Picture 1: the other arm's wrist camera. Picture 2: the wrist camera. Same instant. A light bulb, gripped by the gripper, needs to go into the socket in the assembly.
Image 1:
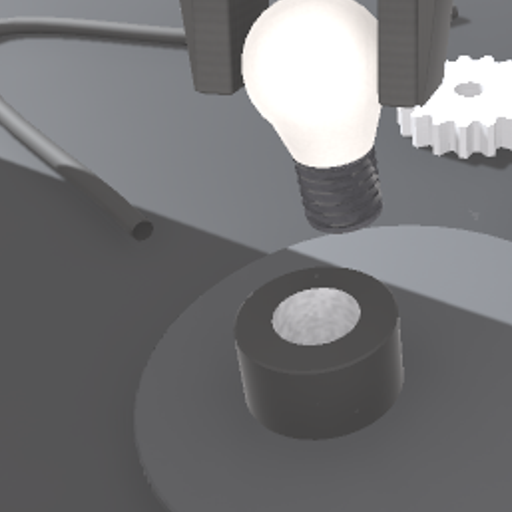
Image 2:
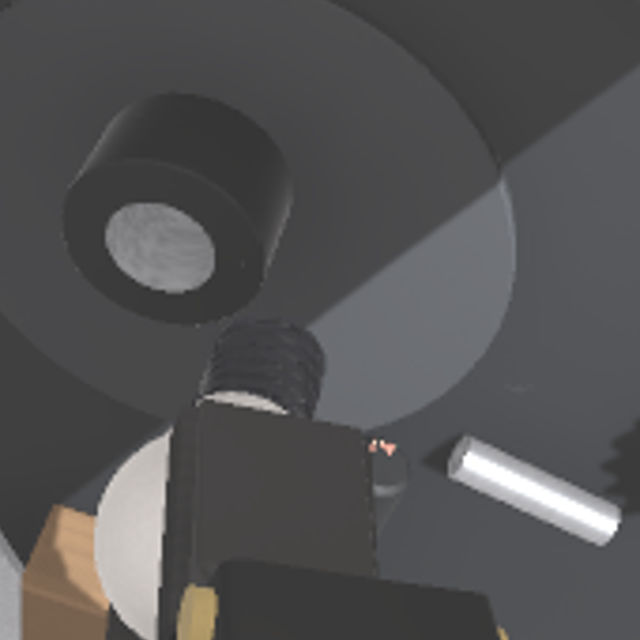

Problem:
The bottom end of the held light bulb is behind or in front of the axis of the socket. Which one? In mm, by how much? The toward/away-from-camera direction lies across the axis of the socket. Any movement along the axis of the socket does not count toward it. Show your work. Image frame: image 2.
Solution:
Image 2: leading end at (272, 354), socket at (159, 248)
Image 1: leading end at (344, 212), socket at (316, 315)
Let g be the gap along the axis, d the offset away from image 2's camera, and s the offset to the right in image 2
s ≈ 17.8 mm
In image 2 it looks 5.6 mm out along the axis: 0.71 g + 0.7 d - 0.06 s = 5.6
In image 1 it looks 17.1 mm out along the axis: 0.77 g - 0.23 d + 0.6 s = 17.1
Solving: g = 8.6 mm, d = 0.8 mm
=> behind, 0.8 mm
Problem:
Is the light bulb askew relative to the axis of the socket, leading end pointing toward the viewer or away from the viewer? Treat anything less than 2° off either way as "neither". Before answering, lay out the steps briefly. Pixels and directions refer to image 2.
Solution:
If it were straight, the light bulb would be seen about 48° from end-on
It's seen about 44° from end-on
Its tail end leans 48 - 44 = 4° toward the viewer, so its leading end points away from the viewer
=> away
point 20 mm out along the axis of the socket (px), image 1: (303, 218)
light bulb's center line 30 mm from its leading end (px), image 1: (317, 61)
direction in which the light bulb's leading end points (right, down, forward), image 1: [0.07, 0.85, 0.52]
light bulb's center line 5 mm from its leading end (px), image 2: (262, 382)
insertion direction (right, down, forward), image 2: [0.23, -0.70, 0.68]
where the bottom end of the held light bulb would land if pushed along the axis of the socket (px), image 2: (288, 306)
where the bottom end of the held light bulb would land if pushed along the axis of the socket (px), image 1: (349, 251)
